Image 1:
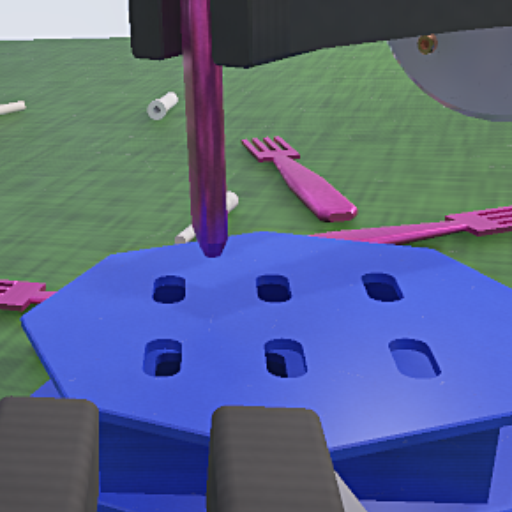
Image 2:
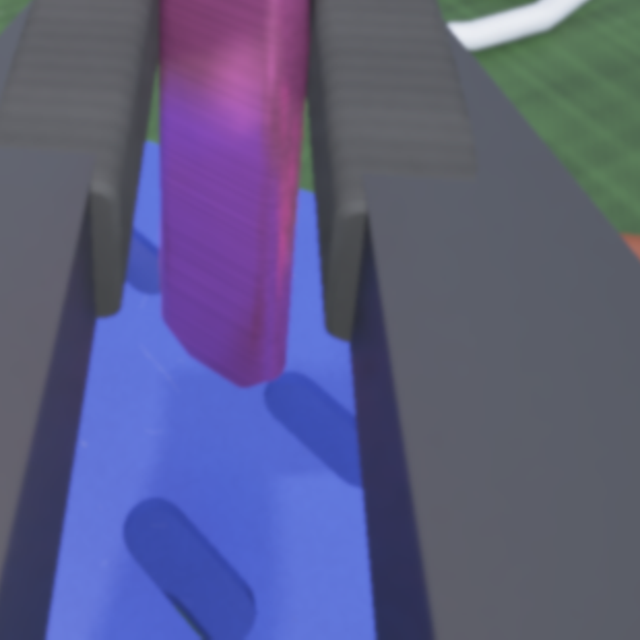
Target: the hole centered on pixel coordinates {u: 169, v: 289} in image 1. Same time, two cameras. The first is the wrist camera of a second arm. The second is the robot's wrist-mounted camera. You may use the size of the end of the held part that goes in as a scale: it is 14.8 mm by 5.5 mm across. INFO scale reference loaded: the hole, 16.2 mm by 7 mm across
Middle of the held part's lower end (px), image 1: (210, 250)
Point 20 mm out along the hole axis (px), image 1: (167, 200)
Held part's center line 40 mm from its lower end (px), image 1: (201, 45)
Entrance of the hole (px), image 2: (325, 426)
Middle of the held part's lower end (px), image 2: (221, 360)
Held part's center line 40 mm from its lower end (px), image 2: (230, 58)
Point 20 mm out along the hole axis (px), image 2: (336, 309)
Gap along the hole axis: 11.7 mm
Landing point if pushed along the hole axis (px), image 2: (220, 426)
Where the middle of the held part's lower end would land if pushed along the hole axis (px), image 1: (210, 303)
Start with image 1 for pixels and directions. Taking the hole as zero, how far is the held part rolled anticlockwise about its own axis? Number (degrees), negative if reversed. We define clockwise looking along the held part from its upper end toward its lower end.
11
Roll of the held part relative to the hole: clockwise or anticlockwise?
Anticlockwise
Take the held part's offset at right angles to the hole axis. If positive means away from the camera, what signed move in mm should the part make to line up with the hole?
+8.2 mm
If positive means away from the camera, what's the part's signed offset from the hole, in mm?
-8.2 mm
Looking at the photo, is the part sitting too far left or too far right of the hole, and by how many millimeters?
Too far right, 8.6 mm
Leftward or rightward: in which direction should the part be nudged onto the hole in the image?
Leftward
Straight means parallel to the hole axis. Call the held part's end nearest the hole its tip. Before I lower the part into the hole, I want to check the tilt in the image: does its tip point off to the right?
Yes
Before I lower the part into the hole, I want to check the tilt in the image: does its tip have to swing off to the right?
No
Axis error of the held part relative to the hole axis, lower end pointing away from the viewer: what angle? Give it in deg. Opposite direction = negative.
1
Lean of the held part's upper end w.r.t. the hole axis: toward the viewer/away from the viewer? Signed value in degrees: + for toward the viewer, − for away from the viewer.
1
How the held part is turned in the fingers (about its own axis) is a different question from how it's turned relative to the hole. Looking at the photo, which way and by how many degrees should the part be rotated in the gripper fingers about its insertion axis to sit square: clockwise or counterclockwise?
counterclockwise, 31°
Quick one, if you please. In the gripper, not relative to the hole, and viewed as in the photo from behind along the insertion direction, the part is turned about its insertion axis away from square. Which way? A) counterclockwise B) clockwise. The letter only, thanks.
B
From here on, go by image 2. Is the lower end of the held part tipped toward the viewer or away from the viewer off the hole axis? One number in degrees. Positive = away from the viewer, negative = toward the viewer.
-3
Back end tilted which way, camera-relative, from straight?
Away from the camera.
